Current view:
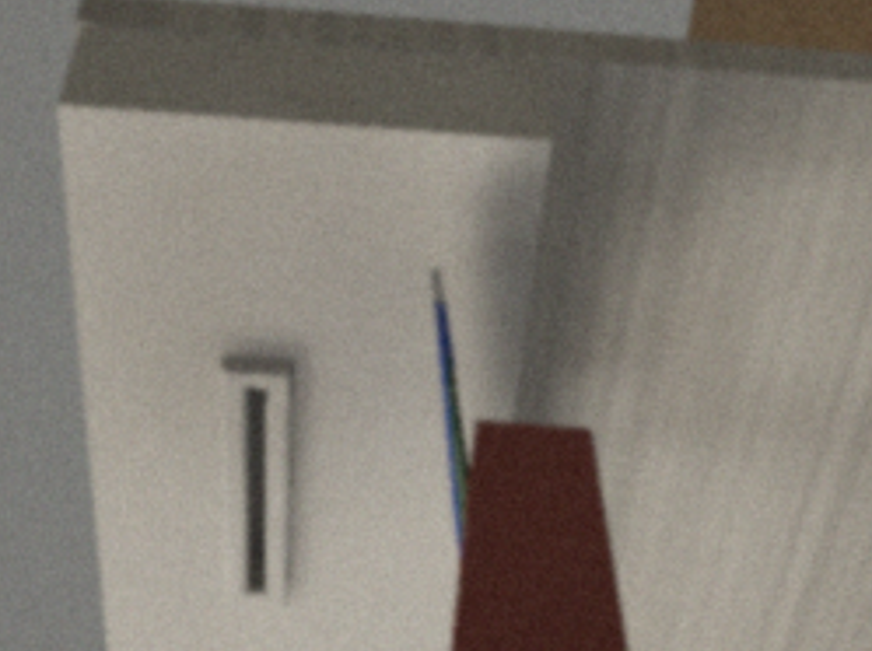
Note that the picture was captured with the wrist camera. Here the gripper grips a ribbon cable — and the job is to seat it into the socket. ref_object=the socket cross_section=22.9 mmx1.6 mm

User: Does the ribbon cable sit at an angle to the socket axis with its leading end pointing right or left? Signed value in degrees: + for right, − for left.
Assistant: -5
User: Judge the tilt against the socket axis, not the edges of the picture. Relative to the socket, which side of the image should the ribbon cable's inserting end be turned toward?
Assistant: Right
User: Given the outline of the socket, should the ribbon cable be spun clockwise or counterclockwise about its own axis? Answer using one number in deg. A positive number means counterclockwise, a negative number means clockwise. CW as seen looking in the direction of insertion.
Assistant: -8
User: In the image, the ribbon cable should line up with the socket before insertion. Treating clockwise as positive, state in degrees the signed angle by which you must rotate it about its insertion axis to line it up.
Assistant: +8°
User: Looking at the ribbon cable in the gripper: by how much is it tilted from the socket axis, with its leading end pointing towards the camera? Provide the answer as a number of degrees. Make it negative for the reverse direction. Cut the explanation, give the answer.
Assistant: -1
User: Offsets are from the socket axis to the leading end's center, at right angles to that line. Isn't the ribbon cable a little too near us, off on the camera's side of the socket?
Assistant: Yes
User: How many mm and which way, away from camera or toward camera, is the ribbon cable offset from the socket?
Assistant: 14.8 mm toward the camera.
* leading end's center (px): (445,388)
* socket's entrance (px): (256,497)
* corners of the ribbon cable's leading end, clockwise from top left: (429,271), (440,270), (460,492), (450,493)
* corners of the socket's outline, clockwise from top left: (245,389), (266,390), (265,592), (247,592)
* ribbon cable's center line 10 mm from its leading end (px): (459,476)
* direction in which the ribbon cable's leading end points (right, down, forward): [-0.12, -0.69, 0.71]
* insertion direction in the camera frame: [-0.03, -0.70, 0.71]
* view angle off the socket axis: 44°
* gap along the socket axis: 0.24 cm
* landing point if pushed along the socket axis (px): (445,368)
